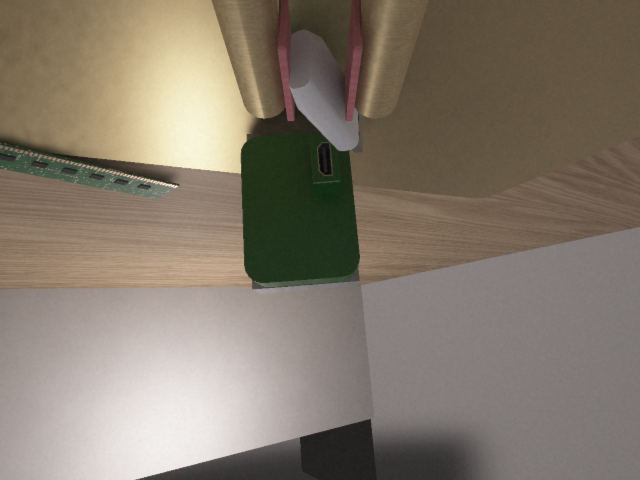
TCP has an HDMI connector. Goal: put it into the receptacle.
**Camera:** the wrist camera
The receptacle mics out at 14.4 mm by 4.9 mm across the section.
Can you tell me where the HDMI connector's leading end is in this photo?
(356, 132)
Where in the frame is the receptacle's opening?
(324, 158)
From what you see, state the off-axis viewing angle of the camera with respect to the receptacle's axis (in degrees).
25°
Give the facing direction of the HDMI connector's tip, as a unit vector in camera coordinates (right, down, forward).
[0.41, 0.16, 0.90]
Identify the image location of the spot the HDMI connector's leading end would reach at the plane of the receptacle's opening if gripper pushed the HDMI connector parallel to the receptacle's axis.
(350, 173)
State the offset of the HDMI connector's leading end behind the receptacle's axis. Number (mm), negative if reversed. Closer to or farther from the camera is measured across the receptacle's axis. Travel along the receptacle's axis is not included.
-6
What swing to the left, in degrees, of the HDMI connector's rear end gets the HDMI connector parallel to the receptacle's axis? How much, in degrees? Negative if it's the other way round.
-22
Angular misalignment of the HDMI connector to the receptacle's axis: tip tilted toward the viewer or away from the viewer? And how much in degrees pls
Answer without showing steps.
Away, 4°
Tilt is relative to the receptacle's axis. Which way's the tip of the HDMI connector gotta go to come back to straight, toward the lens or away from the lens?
Toward
